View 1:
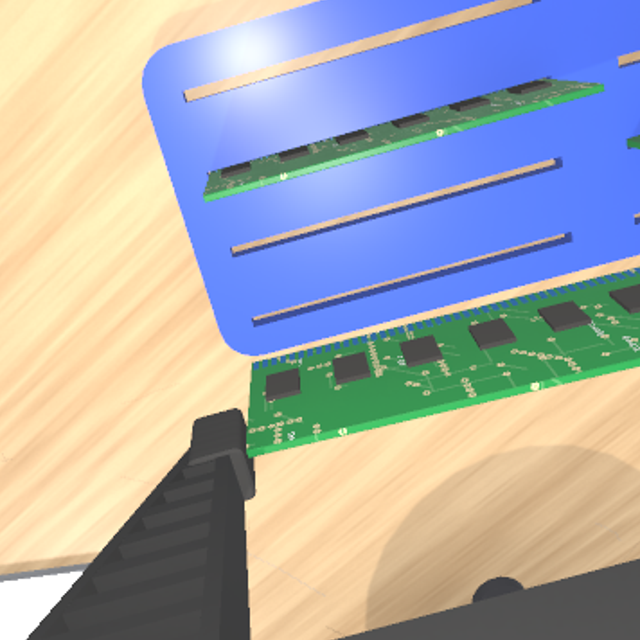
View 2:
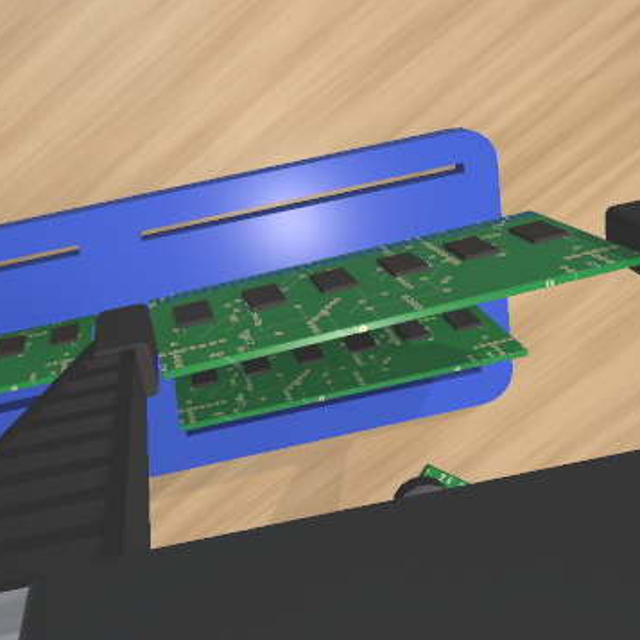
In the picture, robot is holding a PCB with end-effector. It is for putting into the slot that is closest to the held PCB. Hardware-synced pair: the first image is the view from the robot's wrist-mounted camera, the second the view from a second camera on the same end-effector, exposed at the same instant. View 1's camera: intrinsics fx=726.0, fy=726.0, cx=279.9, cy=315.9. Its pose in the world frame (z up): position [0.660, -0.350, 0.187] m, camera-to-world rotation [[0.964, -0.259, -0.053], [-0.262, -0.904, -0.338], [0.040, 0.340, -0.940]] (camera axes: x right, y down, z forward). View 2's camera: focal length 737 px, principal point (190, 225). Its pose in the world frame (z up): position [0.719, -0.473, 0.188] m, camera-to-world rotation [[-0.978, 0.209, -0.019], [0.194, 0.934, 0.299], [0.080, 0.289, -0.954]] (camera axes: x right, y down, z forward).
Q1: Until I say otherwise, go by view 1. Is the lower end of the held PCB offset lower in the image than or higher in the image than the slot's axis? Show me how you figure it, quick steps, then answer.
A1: Leading end at (443, 318), slot at (410, 280)
Gap along the axis ≈ 36.4 mm
Pushed straight in, it lands at (408, 270)
Its miss has a component of 9.5 px toward the top of the picture
Scale that way ≈ 3.67 px/mm
Offset = 9.5 / 3.67 = 2.6 mm
Answer: higher
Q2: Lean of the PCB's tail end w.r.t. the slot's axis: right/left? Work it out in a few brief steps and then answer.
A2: Leading end at (443, 318)
30 mm back along its center line: (479, 384)
If it were straight, that would be at (486, 376)
The difference has a component of 5.9 px left
At about 5.62 px/mm, that's 5.9 / 5.62 = 1.0 mm
Its tail end leans asin(1.0 / 30) = 2° that way, so its leading end points right
Answer: left
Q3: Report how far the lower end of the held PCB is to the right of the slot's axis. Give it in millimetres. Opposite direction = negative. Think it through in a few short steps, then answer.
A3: Leading end at (443, 318), slot at (410, 280)
Gap along the axis ≈ 36.4 mm
Pushed straight in, it lands at (408, 270)
Its miss has a component of 2.5 px left
Scale that way ≈ 3.79 px/mm
Offset = 2.5 / 3.79 = 0.7 mm
Answer: -0.7
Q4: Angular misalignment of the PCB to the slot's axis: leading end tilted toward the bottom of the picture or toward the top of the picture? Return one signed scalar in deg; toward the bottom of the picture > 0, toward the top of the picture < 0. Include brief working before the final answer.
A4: Leading end at (443, 318)
30 mm back along its center line: (479, 384)
If it were straight, that would be at (486, 376)
The difference has a component of 7.8 px toward the bottom of the picture
At about 5.2 px/mm, that's 7.8 / 5.2 = 1.5 mm
Its tail end leans asin(1.5 / 30) = 3° that way, so its leading end points toward the top of the picture
Answer: -3
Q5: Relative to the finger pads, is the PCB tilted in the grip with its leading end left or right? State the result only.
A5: right
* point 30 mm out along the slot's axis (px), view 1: (438, 319)
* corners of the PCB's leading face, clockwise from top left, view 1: (260, 360), (634, 267), (635, 274), (262, 366)
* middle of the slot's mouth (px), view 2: (302, 202)
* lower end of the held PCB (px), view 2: (342, 257)
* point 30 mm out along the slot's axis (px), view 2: (333, 237)
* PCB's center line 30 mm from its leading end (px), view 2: (397, 306)
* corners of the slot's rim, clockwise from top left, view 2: (142, 231), (460, 163), (461, 173), (145, 241)
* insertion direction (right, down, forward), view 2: [-0.08, -0.29, 0.95]
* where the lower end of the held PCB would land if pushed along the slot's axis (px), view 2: (304, 211)
